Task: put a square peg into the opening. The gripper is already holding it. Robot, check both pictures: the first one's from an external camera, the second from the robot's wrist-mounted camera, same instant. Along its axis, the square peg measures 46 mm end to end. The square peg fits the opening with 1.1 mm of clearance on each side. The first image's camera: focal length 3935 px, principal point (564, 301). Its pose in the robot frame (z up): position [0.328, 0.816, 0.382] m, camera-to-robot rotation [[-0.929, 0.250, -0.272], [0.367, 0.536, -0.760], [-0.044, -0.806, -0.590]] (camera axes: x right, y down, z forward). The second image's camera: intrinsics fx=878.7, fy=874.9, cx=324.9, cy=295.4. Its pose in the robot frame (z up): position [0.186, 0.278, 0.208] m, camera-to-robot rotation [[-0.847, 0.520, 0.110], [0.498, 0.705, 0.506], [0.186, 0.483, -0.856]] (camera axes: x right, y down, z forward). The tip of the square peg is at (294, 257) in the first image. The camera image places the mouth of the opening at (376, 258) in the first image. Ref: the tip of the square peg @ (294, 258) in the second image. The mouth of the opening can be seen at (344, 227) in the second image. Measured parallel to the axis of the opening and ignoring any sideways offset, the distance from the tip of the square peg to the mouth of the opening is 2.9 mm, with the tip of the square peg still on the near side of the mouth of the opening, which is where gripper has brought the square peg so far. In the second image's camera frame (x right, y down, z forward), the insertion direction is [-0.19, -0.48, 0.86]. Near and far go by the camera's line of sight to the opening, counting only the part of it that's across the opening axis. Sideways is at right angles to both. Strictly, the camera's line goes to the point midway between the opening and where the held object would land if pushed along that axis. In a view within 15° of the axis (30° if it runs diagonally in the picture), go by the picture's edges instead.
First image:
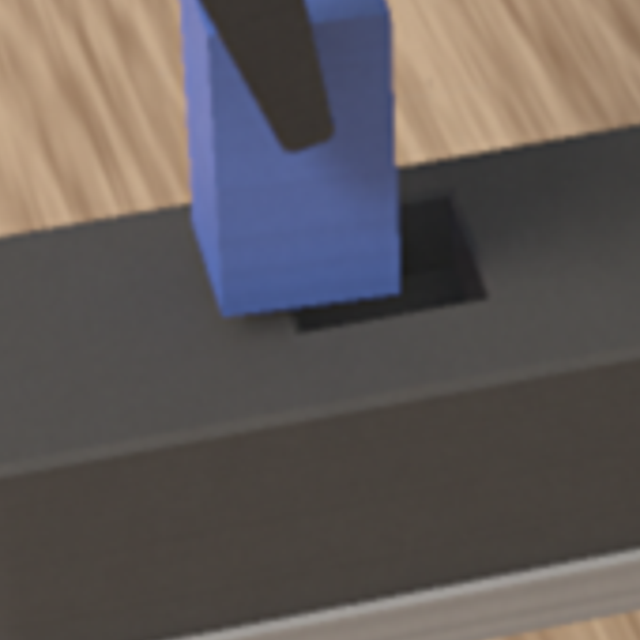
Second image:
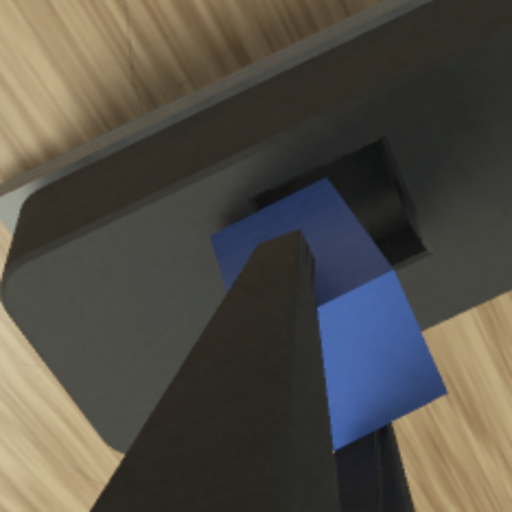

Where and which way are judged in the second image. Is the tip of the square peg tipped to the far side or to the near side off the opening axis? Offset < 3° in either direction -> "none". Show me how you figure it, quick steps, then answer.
If it were straight, the square peg would be seen about 28° from end-on
It's seen about 26° from end-on
Its tail end leans 28 - 26 = 2° to the near side, so its tip points to the far side
=> none

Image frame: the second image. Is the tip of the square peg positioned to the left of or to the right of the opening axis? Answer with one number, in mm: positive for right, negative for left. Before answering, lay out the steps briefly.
Tip at (294, 258), opening at (344, 227)
Gap along the axis ≈ 2.9 mm
Pushed straight in, it lands at (292, 252)
Its miss has a component of 57.6 px left
Scale that way ≈ 4.82 px/mm
Offset = 57.6 / 4.82 = 12.0 mm
=> -12.0

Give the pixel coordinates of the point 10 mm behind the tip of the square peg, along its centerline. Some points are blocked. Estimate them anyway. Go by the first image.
(292, 199)

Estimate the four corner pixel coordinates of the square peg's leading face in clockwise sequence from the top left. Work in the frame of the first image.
(193, 223), (363, 201), (399, 292), (222, 316)

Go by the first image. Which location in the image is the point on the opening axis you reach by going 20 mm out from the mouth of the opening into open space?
(366, 145)

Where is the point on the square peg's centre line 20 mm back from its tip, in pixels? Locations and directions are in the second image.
(315, 300)

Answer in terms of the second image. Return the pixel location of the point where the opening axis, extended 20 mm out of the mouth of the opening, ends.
(366, 271)

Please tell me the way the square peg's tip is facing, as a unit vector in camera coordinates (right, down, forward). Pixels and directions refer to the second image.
[-0.22, -0.43, 0.88]

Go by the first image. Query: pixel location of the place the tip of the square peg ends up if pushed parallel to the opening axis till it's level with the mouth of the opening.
(296, 273)

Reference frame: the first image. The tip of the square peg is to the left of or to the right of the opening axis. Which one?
Left

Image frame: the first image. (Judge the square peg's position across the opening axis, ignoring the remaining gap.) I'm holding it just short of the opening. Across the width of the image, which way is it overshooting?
To the left.
